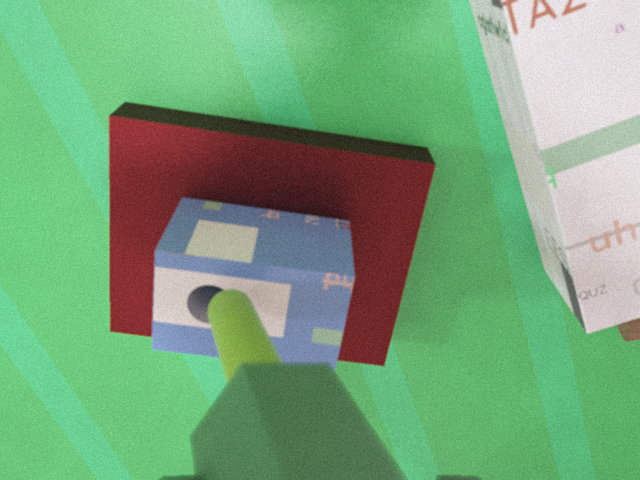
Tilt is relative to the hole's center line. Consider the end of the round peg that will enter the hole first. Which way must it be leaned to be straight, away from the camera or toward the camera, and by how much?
Toward the camera, 17°
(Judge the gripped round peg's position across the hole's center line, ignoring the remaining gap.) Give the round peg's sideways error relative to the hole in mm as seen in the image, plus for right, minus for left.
+4 mm
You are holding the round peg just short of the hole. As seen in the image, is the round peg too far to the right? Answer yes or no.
Yes
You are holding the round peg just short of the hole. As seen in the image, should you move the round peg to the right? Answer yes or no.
No
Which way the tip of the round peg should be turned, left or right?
It should be turned to the right.
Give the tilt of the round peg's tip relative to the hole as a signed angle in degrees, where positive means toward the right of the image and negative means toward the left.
-11°
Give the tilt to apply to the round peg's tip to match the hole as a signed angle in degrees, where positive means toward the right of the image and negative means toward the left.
+11°
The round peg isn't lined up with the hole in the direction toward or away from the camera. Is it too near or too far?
Too near
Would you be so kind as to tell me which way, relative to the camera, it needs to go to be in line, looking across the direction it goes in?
Away from the camera
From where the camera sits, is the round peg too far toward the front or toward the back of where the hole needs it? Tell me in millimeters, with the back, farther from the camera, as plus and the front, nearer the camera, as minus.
-3 mm
